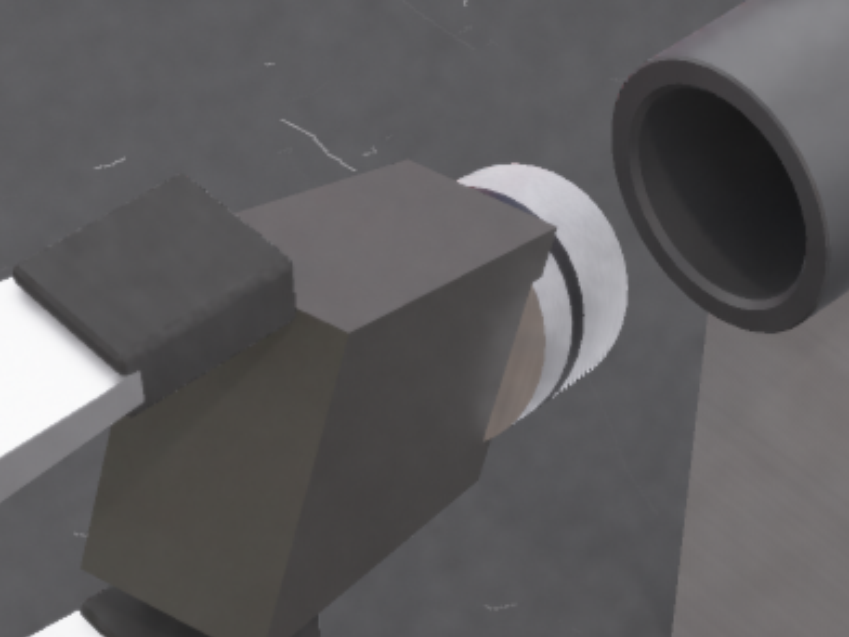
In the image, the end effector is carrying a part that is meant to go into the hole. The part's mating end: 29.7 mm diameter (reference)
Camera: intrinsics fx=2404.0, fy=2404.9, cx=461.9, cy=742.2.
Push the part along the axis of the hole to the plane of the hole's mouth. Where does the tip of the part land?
(681, 178)
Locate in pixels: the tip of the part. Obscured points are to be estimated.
(525, 277)
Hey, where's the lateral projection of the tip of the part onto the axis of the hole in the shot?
(559, 300)
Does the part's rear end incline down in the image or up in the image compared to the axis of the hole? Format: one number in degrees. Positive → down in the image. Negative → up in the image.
-1
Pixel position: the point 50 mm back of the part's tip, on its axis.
(343, 380)
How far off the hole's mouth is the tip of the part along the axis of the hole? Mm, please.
28.7 mm
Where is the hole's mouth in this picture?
(715, 199)
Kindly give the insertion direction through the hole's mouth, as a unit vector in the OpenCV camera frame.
[0.74, -0.54, 0.40]
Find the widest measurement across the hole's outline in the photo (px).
233 px
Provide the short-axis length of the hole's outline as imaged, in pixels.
137 px
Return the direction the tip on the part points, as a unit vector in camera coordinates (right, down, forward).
[0.43, -0.39, 0.81]
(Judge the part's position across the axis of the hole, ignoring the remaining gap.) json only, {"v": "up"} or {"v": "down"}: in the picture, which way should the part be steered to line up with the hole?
{"v": "down"}
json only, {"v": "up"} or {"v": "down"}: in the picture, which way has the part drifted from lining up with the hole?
{"v": "up"}
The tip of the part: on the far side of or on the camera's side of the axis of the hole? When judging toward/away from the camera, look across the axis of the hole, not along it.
far side
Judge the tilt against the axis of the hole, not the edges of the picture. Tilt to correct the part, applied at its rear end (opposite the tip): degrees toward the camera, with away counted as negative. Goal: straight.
-31°
